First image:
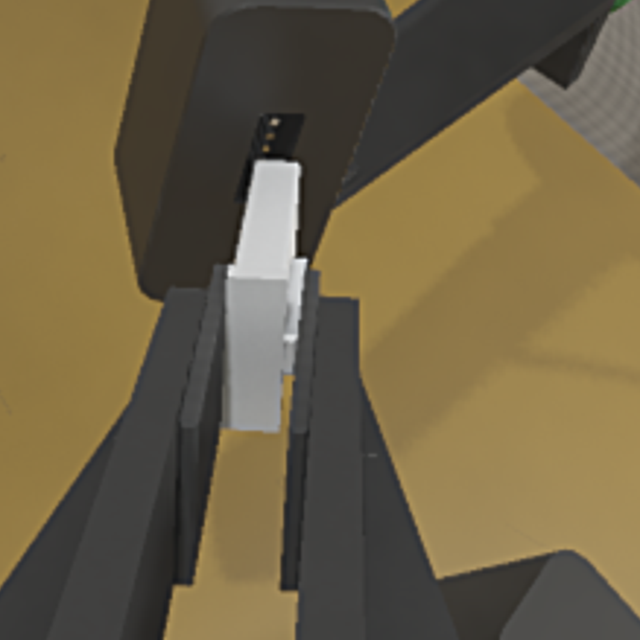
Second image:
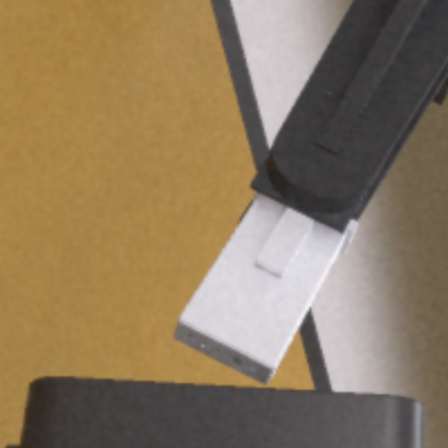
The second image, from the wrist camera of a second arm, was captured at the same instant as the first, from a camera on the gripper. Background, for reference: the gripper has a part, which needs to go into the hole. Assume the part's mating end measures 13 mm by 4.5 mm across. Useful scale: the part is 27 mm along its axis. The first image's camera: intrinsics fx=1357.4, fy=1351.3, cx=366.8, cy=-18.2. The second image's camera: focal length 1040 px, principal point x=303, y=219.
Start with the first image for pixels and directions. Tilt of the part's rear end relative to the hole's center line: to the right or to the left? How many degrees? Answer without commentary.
11° left

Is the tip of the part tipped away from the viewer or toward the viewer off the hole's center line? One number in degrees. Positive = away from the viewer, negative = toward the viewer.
+28

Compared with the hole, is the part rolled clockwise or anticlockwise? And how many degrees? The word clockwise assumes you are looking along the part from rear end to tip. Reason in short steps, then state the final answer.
Across its tip, its midline runs from x=252, y=217 to x=296, y=220
Matched to the hole, that would run from x=253, y=214 to x=296, y=223
So it's rolled about 9° anticlockwise
=> 9° anticlockwise

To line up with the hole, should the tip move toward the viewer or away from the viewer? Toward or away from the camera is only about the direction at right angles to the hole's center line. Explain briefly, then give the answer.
The first image: tip at x=274, y=218, hole at x=269, y=159
The second image: tip at x=222, y=353, hole at x=239, y=404
Let g be the gap along the axis, d the offset away from the first image's camera, and s the offset to the right in the first image
s ≈ -1.2 mm
In the first image it looks 6.0 mm out along the axis: 0.75 g + 0.66 d = 6.0
In the second image it looks -2.5 mm across the axis (right is positive): -0.93 d + 0.36 s = -2.5
Solving: g = 6.0 mm, d = 2.2 mm
=> toward
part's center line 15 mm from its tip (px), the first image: x=264, y=288
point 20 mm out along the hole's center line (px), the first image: x=315, y=311
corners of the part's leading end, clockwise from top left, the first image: x=255, y=159, x=299, y=161, x=293, y=276, x=250, y=274
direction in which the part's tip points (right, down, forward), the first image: [0.00, -0.27, 0.96]
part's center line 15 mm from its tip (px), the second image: x=272, y=268
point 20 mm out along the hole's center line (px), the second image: x=252, y=245
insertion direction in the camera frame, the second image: [-0.05, 0.92, -0.38]
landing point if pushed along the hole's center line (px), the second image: x=217, y=403
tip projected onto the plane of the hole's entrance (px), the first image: x=262, y=176
